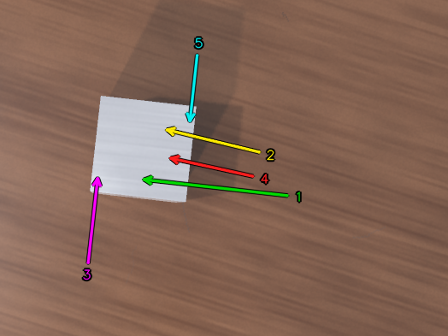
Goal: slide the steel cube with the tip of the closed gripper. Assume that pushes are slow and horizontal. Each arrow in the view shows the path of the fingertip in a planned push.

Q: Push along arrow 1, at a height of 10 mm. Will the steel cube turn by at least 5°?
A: Yes
